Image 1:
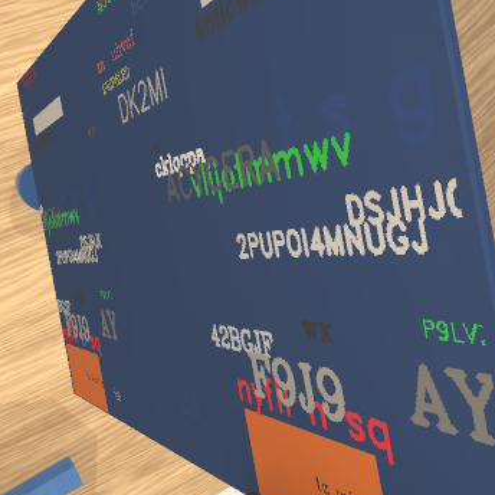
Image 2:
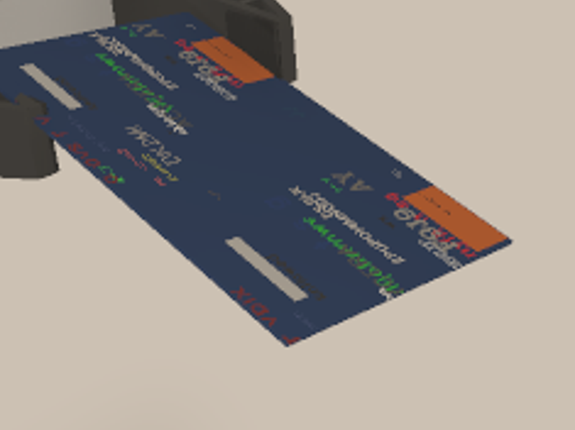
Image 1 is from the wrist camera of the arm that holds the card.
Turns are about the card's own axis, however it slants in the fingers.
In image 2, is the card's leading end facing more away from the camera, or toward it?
toward

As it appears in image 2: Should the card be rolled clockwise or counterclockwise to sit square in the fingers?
counterclockwise
